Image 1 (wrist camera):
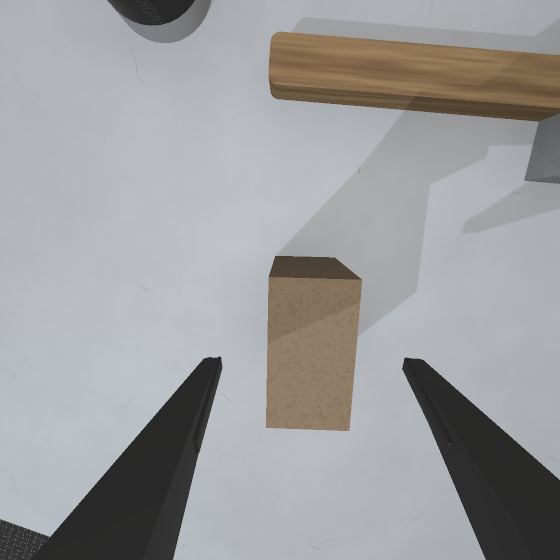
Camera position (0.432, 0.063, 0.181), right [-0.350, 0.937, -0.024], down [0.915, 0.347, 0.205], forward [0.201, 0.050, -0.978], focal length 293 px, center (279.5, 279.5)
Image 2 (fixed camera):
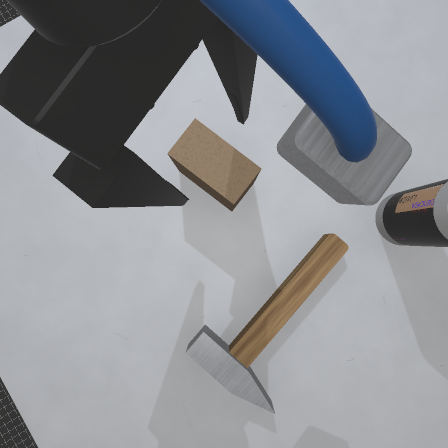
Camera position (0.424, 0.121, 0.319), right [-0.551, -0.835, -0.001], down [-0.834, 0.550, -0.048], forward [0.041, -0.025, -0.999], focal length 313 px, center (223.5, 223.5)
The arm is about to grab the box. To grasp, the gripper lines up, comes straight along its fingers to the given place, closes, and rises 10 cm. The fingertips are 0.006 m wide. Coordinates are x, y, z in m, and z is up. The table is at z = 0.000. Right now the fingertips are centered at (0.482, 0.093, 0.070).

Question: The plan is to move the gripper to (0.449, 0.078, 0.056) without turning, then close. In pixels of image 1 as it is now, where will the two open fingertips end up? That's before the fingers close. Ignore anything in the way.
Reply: (220, 269) and (391, 268)

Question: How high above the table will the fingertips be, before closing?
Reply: 0.056 m

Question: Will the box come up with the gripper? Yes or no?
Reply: Yes
